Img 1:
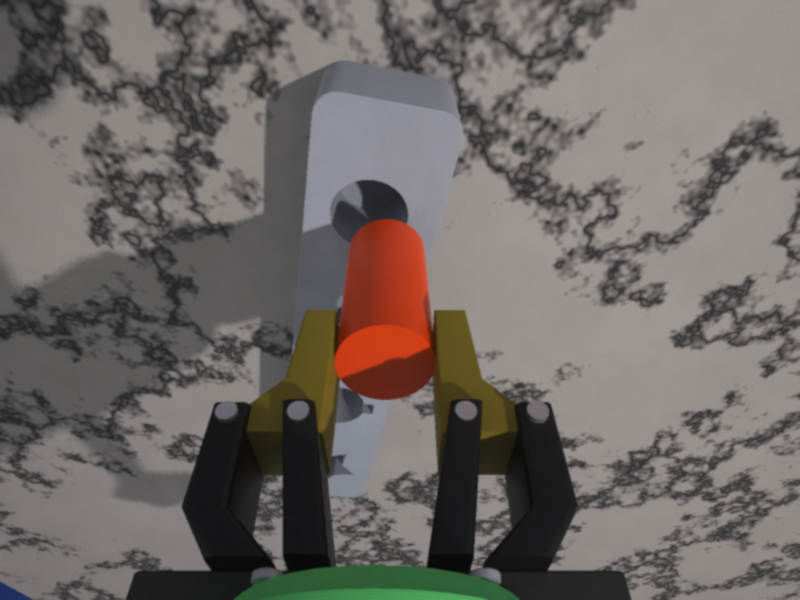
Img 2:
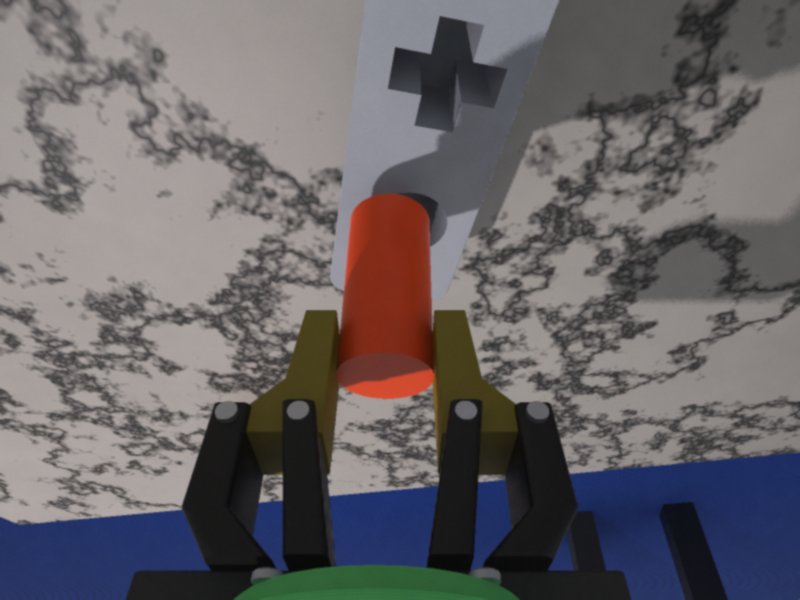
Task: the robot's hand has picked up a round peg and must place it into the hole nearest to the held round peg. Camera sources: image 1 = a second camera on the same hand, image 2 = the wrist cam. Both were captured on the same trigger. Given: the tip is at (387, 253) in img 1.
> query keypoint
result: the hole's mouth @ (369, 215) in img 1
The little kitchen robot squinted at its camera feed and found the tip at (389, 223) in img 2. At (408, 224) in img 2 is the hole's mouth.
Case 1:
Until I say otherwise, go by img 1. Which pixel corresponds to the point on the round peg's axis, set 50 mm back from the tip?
(385, 351)
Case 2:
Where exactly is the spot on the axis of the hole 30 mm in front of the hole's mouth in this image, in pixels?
(365, 269)
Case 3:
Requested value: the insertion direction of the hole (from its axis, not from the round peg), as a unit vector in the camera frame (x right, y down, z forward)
[-0.01, -0.65, 0.76]
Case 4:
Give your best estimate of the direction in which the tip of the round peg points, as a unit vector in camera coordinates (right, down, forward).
[-0.01, -0.58, 0.81]
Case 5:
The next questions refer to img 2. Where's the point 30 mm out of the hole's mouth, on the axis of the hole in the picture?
(409, 288)
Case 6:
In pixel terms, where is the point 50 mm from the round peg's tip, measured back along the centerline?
(385, 361)
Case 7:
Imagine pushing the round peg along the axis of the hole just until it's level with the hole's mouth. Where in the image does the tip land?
(390, 203)
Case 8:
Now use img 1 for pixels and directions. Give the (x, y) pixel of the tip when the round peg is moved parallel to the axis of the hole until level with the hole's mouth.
(387, 236)
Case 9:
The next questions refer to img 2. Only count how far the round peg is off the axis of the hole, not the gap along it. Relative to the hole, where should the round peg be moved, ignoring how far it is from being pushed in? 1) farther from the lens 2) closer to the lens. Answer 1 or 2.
1
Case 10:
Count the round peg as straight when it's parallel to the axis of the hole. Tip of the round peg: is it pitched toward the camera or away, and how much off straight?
Toward, 5°
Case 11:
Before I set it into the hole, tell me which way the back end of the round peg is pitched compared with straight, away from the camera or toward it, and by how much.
Away from the camera by 5°
